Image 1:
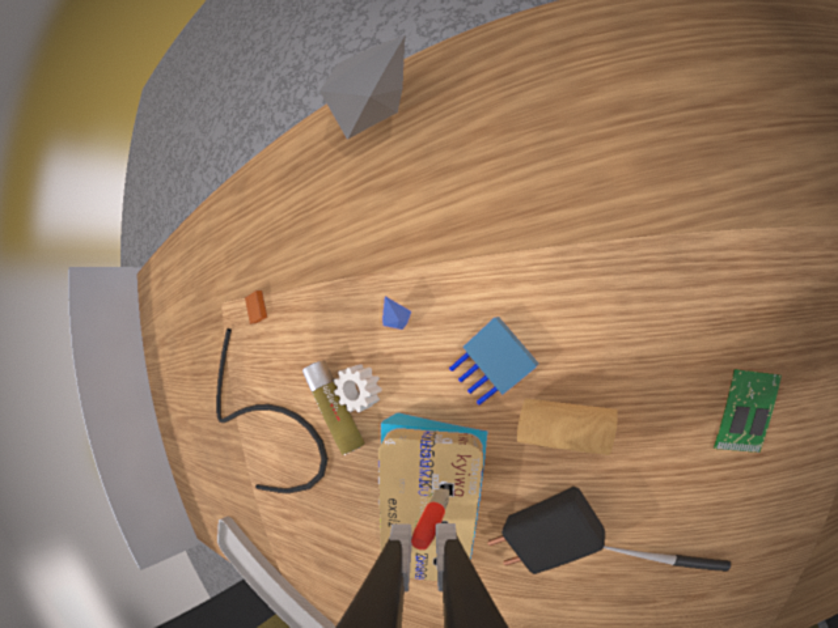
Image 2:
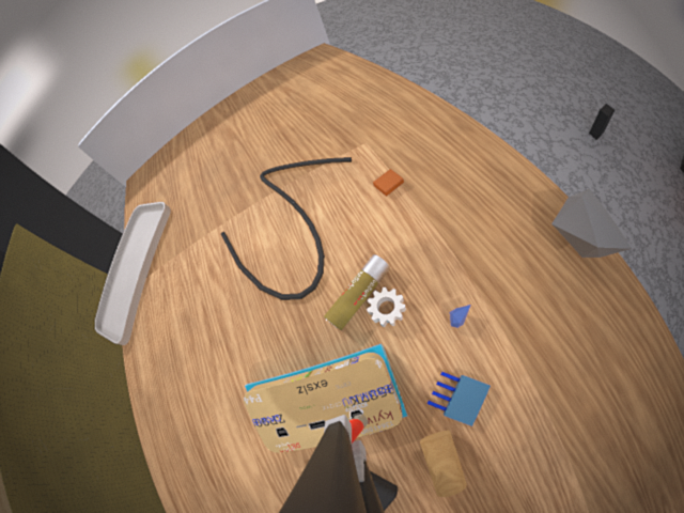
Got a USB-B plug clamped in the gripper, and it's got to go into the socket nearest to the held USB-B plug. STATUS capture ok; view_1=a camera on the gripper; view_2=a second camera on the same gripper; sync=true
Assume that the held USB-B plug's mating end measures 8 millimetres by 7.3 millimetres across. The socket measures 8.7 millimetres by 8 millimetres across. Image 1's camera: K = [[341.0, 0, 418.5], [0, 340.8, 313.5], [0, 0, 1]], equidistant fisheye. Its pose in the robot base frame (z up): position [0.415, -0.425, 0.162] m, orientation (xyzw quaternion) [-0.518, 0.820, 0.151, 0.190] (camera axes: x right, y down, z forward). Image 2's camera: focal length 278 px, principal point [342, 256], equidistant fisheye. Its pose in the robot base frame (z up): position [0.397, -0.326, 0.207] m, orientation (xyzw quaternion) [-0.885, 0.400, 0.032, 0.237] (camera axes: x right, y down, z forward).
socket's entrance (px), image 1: [446, 489]
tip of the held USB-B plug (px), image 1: [442, 494]
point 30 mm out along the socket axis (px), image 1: [441, 521]
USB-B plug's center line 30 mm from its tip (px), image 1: [424, 533]
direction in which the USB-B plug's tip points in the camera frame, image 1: [0.33, -0.21, 0.92]
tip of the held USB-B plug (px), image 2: [361, 419]
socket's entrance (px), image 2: [356, 415]
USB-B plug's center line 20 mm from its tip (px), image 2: [351, 430]
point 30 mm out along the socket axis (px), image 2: [352, 436]
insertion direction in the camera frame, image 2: [0.13, 0.08, 0.99]
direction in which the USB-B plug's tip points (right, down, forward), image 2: [0.34, 0.20, 0.92]
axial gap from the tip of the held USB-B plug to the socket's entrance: 0.0118 m
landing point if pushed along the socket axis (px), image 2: [362, 411]
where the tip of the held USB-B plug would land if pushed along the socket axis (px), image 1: [444, 482]
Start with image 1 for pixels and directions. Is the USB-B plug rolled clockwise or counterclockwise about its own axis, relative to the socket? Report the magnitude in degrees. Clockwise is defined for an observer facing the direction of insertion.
counterclockwise, 3.6°
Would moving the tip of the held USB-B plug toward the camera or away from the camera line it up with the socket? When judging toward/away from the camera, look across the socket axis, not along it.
away
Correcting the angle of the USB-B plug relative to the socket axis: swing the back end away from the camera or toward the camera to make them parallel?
toward
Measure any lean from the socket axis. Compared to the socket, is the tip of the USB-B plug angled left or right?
Right.
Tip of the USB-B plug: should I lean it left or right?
Left.
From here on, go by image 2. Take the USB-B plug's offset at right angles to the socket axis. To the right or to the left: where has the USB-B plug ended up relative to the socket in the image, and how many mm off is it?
To the right, 3.5 mm
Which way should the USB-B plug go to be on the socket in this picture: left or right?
left
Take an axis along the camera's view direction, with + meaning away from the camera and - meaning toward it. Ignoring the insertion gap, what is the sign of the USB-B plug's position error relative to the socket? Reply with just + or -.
-
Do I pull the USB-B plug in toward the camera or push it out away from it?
Push it out away from the camera, 3.4 mm.
